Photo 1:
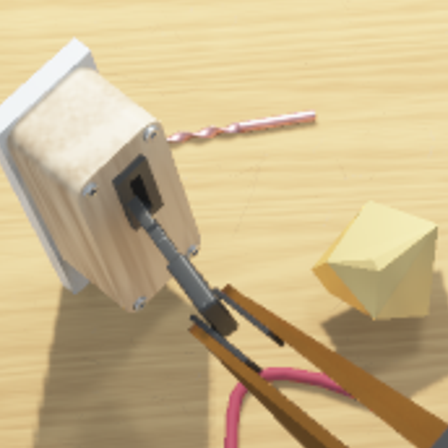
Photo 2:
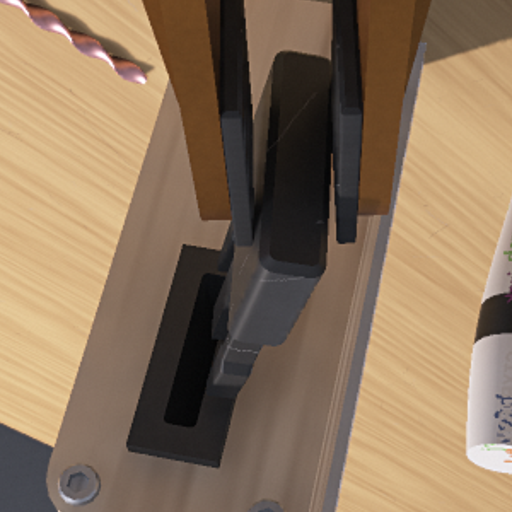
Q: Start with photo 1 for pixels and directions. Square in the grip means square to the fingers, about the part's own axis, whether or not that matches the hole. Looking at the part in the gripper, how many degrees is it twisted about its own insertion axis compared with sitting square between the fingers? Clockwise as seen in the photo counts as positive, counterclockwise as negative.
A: 4.9°
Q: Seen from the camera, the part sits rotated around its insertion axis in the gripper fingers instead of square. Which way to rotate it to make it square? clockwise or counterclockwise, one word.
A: counterclockwise
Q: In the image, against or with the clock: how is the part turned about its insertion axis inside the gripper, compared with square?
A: with the clock
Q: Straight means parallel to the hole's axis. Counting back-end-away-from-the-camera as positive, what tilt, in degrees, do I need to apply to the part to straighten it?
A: 3.8 degrees
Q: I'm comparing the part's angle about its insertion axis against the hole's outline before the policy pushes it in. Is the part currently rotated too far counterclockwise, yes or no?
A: Yes.
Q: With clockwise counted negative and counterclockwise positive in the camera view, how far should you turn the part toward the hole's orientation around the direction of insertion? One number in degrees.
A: -8.6°
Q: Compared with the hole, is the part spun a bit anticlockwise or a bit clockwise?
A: anticlockwise
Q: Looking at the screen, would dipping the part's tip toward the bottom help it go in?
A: Yes
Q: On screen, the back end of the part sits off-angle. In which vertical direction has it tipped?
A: Down
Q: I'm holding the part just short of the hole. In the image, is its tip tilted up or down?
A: Up
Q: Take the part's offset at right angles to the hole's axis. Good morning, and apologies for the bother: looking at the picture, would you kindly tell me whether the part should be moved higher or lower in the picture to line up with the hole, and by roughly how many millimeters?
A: Higher, by 4 mm
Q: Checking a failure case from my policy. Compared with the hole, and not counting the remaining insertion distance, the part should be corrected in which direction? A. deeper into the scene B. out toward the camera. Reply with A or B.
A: B
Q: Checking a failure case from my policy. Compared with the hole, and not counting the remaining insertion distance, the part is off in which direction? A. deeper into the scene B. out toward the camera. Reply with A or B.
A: A
